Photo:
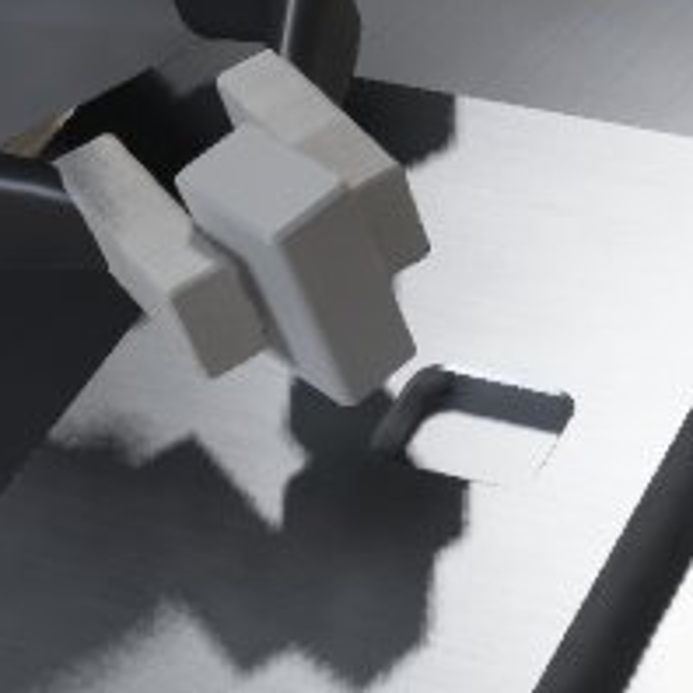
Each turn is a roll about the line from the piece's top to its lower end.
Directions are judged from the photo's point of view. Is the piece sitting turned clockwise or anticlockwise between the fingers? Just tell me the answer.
Anticlockwise
